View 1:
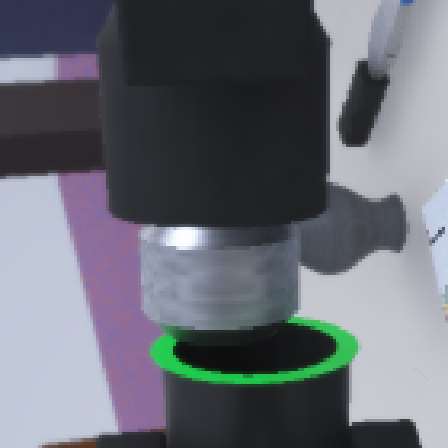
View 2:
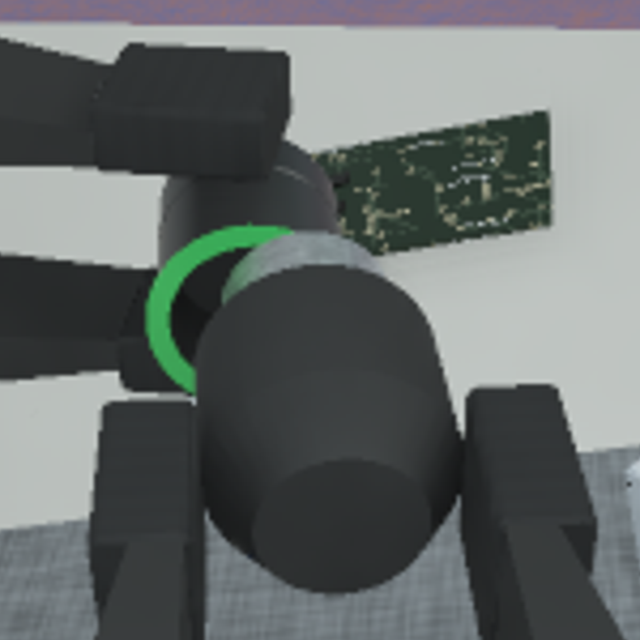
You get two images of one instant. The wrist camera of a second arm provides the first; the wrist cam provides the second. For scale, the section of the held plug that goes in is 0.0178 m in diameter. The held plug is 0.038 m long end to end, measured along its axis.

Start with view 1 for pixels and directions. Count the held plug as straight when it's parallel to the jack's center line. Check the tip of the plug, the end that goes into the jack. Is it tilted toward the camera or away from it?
Toward the camera
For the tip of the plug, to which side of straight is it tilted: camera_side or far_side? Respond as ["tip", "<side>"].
["tip", "camera_side"]
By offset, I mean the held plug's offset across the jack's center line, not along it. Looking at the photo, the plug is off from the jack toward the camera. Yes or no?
No
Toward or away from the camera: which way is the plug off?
Away from the camera
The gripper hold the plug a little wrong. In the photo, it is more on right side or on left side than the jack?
Left side
